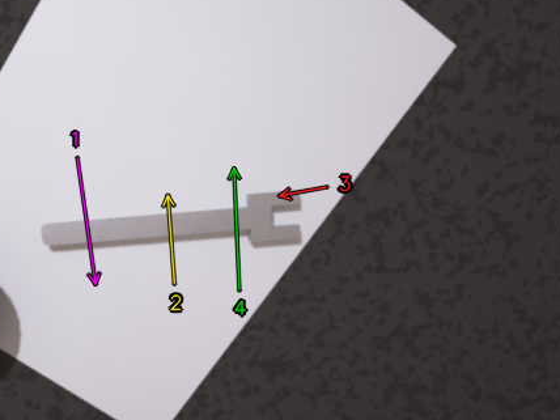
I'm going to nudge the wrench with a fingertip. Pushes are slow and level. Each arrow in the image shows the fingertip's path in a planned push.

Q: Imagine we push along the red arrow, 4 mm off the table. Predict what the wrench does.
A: It slides along with almost no turn.
